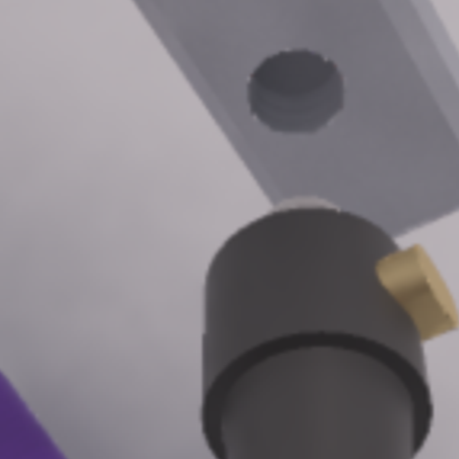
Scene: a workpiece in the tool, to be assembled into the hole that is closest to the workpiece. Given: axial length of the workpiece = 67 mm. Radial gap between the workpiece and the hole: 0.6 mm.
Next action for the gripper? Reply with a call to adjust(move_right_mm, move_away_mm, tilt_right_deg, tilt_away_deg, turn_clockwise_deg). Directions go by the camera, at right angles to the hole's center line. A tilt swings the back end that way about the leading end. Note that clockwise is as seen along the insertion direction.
adjust(0.2, -0.3, 0, 0, 0)
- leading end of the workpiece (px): (304, 234)
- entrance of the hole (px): (296, 93)
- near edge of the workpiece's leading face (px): (301, 196)
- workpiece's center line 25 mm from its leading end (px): (318, 445)
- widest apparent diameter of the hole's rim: 97 px
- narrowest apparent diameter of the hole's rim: 83 px
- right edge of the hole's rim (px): (344, 90)
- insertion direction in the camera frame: [-0.02, -0.61, 0.79]
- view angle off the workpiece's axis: 36.9°
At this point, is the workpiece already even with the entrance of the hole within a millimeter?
no
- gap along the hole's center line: 22.7 mm
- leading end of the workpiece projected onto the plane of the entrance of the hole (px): (294, 96)
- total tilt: 0.2°
